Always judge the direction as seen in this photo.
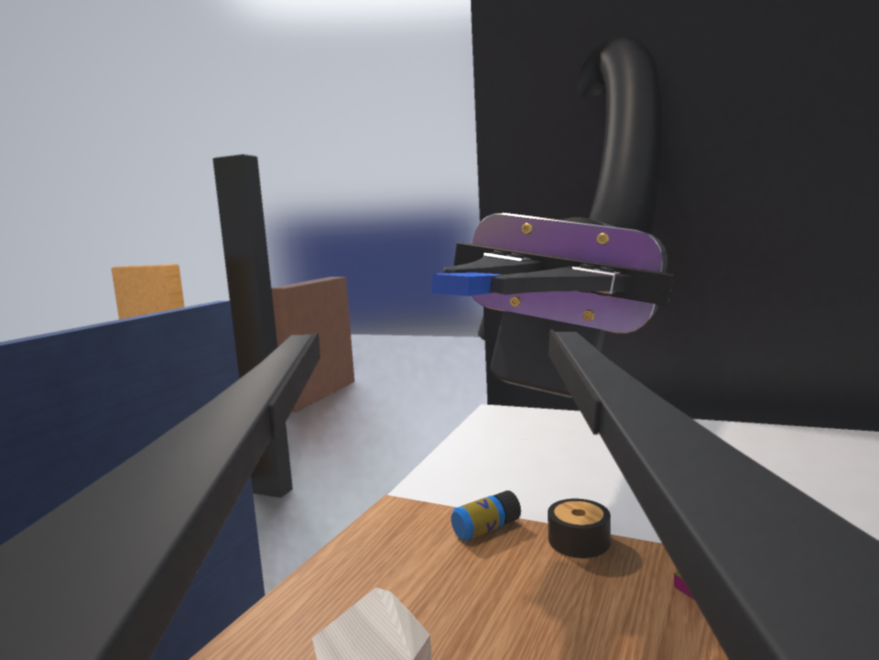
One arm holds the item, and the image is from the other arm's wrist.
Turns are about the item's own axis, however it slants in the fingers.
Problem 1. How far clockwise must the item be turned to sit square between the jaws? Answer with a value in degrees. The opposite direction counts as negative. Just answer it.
6

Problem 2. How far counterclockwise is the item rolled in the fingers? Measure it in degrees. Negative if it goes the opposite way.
6
